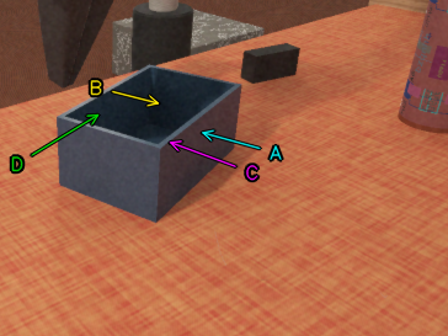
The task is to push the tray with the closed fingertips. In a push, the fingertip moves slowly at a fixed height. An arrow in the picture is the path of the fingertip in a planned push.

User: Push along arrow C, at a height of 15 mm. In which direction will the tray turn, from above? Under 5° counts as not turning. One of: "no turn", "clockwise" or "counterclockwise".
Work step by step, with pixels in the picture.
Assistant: The push goes from [235, 166] to [170, 142].
In the picture, it goes mostly left.
The center of mass is at [152, 141]. Projected to the push's height, it's at [151, 150].
The push's line passes above the center of mass.
Pushing left, above the center of mass, turns it counterclockwise.
Answer: counterclockwise
